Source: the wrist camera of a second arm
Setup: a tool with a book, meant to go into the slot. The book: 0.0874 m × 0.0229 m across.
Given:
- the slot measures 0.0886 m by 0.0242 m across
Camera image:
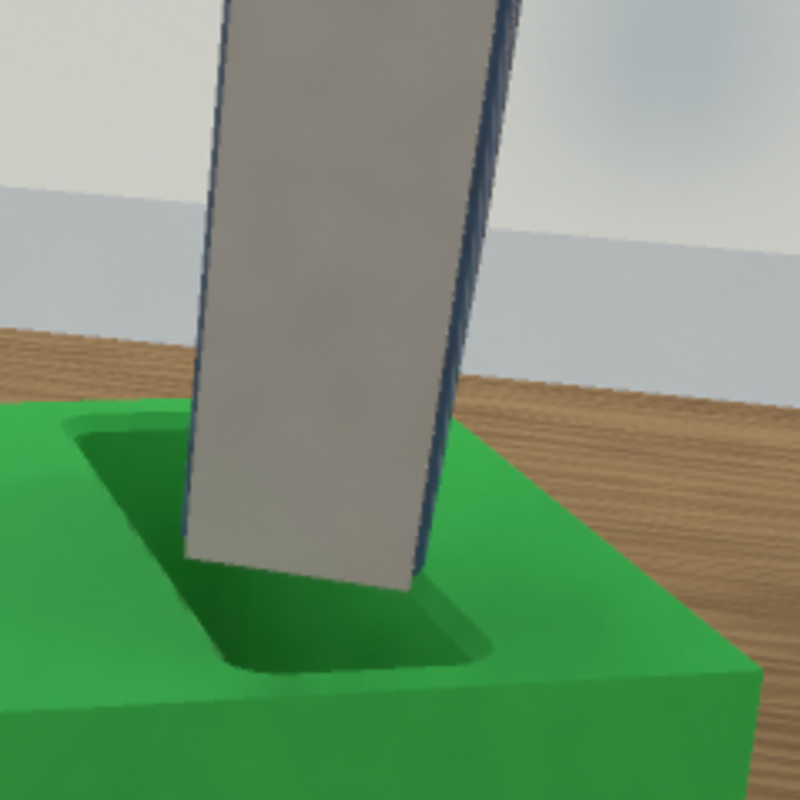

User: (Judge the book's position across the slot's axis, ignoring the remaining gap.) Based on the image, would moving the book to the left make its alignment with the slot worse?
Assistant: No
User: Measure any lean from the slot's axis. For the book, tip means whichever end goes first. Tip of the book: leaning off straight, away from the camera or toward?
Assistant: Away
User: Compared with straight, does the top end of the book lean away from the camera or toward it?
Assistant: toward
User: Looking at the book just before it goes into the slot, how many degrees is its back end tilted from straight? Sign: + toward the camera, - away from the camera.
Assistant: +14°
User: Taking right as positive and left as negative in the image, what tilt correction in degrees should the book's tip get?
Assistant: 3°
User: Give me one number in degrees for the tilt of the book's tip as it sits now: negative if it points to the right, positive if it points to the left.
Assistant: +3°
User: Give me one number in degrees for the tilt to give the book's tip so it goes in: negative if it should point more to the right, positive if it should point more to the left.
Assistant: -3°
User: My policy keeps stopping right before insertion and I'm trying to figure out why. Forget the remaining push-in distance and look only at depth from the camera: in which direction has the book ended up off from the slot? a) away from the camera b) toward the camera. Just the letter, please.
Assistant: b
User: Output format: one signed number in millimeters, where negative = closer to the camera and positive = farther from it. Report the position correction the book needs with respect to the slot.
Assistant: 5.1
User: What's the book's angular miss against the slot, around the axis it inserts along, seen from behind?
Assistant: 23 degrees clockwise
